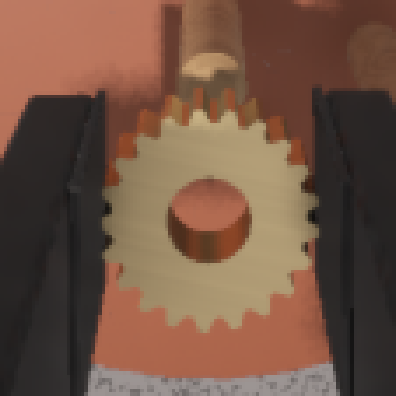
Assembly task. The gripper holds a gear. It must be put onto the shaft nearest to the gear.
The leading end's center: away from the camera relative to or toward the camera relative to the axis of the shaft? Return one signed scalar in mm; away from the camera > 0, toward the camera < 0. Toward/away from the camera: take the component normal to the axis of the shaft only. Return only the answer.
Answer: 9.4

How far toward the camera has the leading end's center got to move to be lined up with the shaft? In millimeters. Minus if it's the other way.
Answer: 9.4

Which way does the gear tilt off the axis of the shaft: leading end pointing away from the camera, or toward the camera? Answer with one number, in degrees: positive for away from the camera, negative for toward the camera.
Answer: 0

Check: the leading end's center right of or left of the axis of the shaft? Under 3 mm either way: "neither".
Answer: neither
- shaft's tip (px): x=211, y=91
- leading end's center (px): x=209, y=191
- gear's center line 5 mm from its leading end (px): x=209, y=211
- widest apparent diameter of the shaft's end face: 49 px
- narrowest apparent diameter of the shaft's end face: 49 px
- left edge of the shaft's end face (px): x=187, y=91
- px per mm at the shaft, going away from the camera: 7.8
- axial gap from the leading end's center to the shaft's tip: 7.5 mm
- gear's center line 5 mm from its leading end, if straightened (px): x=209, y=211
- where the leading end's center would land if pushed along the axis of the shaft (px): x=208, y=164
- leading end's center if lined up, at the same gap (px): x=211, y=113
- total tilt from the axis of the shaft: 0 deg
